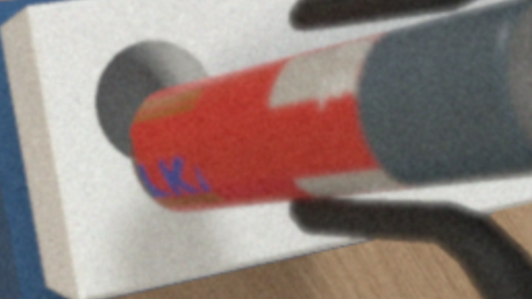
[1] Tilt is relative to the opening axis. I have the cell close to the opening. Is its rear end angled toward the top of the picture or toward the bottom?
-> Top
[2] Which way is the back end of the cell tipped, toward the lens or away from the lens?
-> Away from the lens
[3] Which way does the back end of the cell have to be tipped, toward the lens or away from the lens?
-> Toward the lens
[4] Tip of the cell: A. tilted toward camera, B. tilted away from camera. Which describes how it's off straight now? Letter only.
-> A
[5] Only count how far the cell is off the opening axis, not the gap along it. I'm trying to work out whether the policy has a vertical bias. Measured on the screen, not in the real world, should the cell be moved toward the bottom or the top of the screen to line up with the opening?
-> Top
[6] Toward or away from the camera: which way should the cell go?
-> Away from the camera
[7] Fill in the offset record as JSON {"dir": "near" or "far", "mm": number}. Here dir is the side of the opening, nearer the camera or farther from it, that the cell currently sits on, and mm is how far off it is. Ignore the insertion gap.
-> {"dir": "near", "mm": 0.8}
